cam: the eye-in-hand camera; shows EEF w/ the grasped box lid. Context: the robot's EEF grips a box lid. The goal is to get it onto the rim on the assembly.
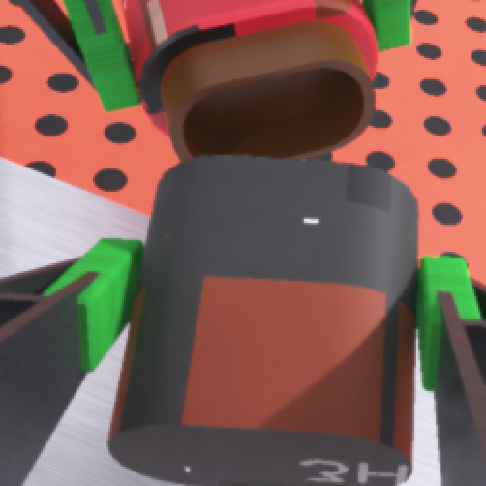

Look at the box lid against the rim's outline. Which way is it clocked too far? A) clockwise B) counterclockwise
A
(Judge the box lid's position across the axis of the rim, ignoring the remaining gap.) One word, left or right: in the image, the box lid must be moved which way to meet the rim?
right
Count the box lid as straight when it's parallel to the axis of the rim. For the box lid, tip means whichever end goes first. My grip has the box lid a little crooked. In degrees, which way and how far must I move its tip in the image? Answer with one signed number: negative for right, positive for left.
19°
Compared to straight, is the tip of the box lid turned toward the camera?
Yes
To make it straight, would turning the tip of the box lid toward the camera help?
No
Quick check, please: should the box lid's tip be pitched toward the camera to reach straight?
No
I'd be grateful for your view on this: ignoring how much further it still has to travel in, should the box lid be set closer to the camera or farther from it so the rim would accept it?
farther
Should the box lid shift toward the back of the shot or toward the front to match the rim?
Toward the back
